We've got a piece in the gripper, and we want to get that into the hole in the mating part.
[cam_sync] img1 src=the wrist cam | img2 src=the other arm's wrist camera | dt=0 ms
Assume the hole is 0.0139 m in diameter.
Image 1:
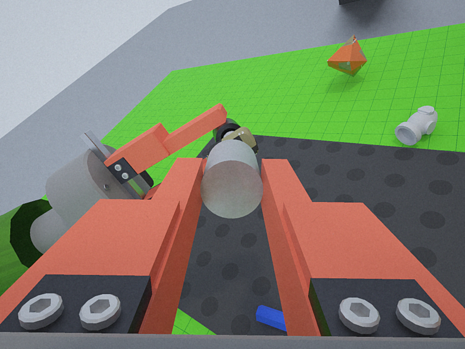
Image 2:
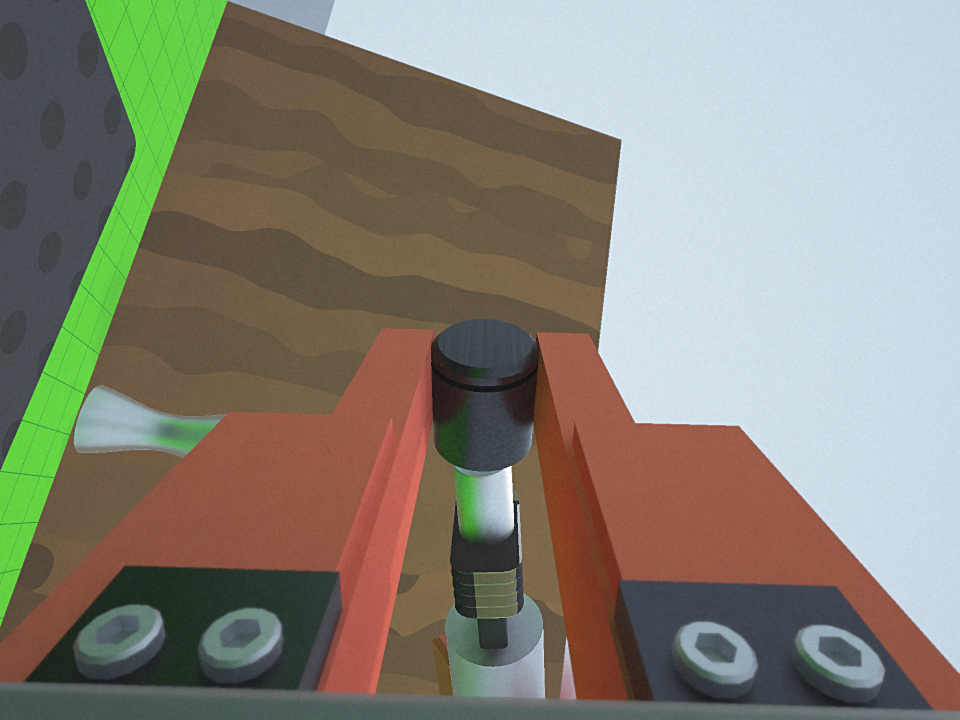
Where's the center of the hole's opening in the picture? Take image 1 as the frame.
[230, 138]
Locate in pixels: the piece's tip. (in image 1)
[232, 140]
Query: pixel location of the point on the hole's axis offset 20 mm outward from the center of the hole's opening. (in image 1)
[235, 145]
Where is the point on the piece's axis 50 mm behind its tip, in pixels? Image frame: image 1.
[232, 163]
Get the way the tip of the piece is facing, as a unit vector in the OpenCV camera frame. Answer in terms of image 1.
[0.00, -0.35, 0.94]
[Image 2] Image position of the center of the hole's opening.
[482, 437]
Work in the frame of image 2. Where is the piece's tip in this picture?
[481, 459]
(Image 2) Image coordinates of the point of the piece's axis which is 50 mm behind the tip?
[493, 622]
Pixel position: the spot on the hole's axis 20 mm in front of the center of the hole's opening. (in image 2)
[480, 503]
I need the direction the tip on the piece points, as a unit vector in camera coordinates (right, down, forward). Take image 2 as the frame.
[-0.06, -0.91, -0.42]
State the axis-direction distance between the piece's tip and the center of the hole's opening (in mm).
6.6 mm
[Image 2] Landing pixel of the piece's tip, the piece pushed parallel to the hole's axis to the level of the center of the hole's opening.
[482, 437]
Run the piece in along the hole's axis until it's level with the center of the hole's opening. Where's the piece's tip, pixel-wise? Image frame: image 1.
[230, 138]
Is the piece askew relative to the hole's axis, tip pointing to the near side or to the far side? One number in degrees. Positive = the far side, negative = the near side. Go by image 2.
8
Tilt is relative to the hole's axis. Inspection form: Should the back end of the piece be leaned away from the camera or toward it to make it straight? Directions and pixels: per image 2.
The back end should be leaned 8° away from the camera.
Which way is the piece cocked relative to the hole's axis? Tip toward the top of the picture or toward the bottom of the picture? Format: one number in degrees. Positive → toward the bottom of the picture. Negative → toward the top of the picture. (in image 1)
0
